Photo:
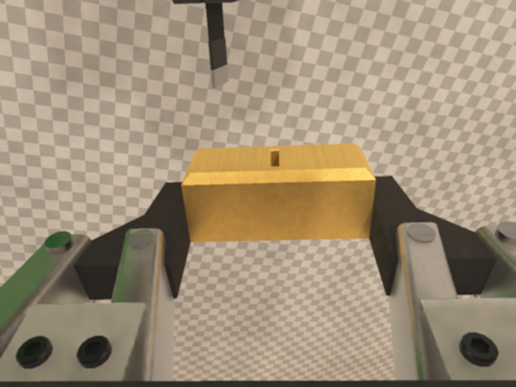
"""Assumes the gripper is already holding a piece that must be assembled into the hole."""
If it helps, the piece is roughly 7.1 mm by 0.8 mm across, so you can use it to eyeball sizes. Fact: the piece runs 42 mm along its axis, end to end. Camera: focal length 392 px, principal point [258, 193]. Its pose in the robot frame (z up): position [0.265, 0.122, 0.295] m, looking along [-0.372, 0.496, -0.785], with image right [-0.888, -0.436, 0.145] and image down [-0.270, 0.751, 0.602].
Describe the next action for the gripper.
Tilt the piece's rear end 2.1° toward the viewer, pivoting on its tip. Twist it 18.9° anticlockwise, as seen from its rear end. Shift the piece 11 mm to the right and 17 mm toward the viewer. Then slide it straight in.
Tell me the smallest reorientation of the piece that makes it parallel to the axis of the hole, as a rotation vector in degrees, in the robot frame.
[-2, -1, 1]
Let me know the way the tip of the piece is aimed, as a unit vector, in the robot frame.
[-0.45, 0.88, 0.17]
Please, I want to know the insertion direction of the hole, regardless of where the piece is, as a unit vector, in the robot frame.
[-0.46, 0.88, 0.13]
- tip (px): [220, 84]
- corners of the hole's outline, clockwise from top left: [270, 149], [278, 149], [279, 165], [270, 165]
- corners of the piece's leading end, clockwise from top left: [212, 88], [225, 81], [228, 81], [215, 88]
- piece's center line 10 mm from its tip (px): [217, 39]
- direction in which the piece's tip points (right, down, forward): [0.04, 0.88, 0.47]
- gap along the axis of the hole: 12 mm
